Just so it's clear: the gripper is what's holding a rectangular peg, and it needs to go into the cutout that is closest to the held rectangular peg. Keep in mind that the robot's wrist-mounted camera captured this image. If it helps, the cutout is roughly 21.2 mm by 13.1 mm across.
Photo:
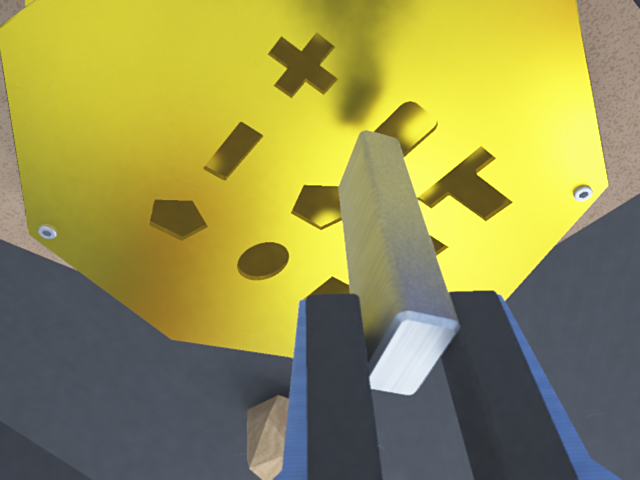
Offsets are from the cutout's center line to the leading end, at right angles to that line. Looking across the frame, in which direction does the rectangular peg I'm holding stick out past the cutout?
To the left.

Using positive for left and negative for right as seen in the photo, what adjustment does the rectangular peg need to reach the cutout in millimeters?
-9.1 mm

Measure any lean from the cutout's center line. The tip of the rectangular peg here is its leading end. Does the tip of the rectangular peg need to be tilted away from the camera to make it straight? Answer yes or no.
no

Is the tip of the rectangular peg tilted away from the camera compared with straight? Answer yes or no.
yes

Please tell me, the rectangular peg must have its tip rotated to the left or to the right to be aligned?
To the right.

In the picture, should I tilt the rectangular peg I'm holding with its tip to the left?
No

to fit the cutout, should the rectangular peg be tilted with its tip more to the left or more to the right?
right

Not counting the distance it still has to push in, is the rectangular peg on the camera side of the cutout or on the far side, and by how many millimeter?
On the camera side, 2.5 mm.

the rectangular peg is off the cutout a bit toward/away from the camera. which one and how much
toward, 2.5 mm

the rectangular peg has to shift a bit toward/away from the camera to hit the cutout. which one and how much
away, 2.5 mm

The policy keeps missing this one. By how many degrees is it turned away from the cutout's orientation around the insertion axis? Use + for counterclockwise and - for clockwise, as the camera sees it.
21°

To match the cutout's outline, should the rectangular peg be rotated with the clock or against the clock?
with

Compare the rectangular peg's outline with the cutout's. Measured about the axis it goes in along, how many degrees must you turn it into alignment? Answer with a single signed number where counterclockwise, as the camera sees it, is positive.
-21 degrees

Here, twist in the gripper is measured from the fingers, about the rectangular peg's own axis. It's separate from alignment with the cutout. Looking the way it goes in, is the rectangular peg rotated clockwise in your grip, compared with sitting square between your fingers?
Yes

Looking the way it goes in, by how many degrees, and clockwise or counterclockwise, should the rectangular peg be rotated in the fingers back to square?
It should be rotated 18° counterclockwise back to square.

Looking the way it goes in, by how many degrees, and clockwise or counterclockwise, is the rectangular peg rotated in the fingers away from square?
It's rotated 18° clockwise away from square.
